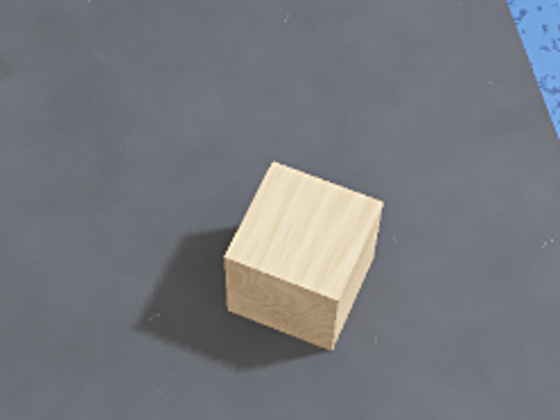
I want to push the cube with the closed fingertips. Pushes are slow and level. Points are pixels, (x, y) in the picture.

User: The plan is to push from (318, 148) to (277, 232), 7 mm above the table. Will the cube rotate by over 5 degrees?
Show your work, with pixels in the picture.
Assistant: In the picture, it goes mostly down.
The center of mass is at (302, 257). Projected to the push's height, it's at (301, 277).
The push's line passes left of the center of mass.
Pushing down, left of the center of mass, turns it counterclockwise.
Answer: Yes.
